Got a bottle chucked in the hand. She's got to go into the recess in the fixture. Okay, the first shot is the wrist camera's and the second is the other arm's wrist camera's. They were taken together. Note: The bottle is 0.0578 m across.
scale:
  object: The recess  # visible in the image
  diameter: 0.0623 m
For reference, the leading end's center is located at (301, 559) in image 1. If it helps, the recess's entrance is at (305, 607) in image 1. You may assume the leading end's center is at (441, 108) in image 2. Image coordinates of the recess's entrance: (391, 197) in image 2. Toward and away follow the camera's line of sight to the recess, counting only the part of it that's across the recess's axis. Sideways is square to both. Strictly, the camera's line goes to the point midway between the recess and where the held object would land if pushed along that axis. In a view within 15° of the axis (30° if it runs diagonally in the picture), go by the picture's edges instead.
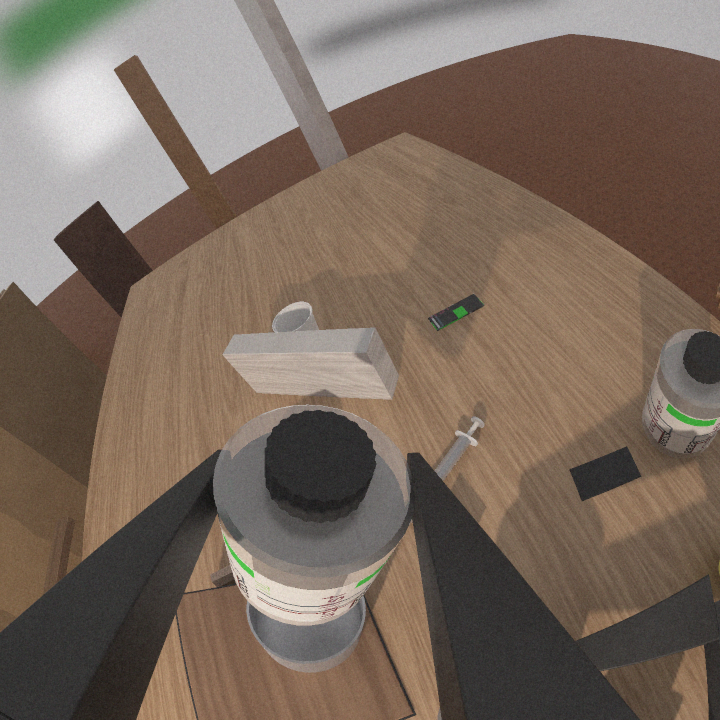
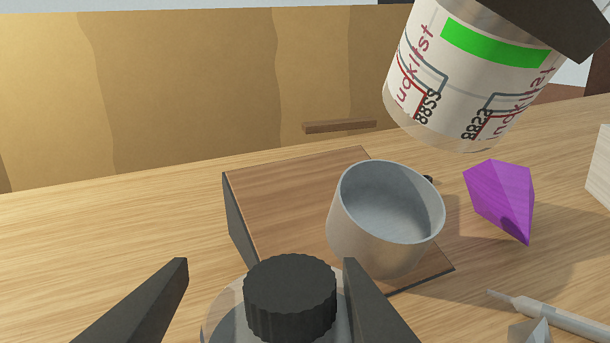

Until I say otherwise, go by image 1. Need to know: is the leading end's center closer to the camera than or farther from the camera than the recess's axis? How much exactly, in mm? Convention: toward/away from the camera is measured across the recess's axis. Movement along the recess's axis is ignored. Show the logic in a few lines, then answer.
Image 1: leading end at (301, 559), recess at (305, 607)
Image 2: leading end at (441, 108), recess at (391, 197)
Let g be the gap along the axis, d the offset away from image 1's camera, and s the offset to the right in image 1
s ≈ 2.2 mm
In image 1 it looks 20.3 mm out along the axis: 0.28 g + 0.96 d - 0.02 s = 20.3
In image 2 it looks 47.2 mm out along the axis: 0.72 g + 0.49 d - 0.49 s = 47.2
Solving: g = 65.7 mm, d = 2.0 mm
=> 2.0 mm farther

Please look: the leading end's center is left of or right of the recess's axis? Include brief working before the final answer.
Leading end at (301, 559), recess at (305, 607)
Gap along the axis ≈ 66.1 mm
Pushed straight in, it lands at (309, 604)
Its miss has a component of 4.1 px right
Scale that way ≈ 1.83 px/mm
Offset = 4.1 / 1.83 = 2.2 mm
=> Right

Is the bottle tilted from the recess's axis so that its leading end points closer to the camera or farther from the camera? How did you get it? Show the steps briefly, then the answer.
Leading end at (301, 559)
50 mm back along its center line: (311, 503)
If it were straight, that would be at (292, 497)
The difference has a component of 8.0 px closer to the camera
At about 2.71 px/mm, that's 8.0 / 2.71 = 3.0 mm
Its rear end leans asin(3.0 / 50) = 3° that way, so its leading end points farther from the camera
=> Farther

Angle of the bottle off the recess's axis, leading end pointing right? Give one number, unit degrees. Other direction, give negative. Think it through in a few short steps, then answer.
Leading end at (301, 559)
50 mm back along its center line: (311, 503)
If it were straight, that would be at (292, 497)
The difference has a component of 17.8 px right
At about 3.21 px/mm, that's 17.8 / 3.21 = 5.5 mm
Its rear end leans asin(5.5 / 50) = 6° that way, so its leading end points left
=> -6
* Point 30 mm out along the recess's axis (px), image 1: (302, 591)
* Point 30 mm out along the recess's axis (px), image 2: (409, 161)
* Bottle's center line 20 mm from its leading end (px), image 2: (461, 73)
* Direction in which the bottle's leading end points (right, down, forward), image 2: [-0.13, 0.61, 0.79]
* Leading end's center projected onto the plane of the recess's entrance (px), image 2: (395, 199)
